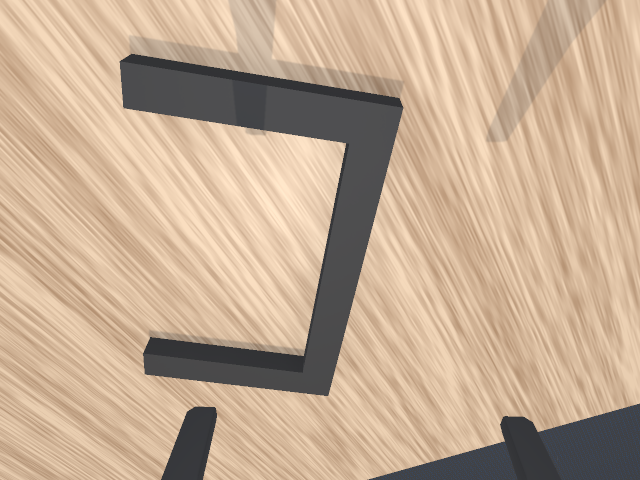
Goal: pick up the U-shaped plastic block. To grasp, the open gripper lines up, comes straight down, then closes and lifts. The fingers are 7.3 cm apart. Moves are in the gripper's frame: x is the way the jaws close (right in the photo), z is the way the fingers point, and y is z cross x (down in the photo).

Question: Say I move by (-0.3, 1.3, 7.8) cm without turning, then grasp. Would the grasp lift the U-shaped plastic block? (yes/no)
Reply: yes

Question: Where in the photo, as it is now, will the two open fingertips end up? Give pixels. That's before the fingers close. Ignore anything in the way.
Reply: (251, 266) and (428, 271)

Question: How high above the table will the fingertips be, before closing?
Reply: 0.6 cm
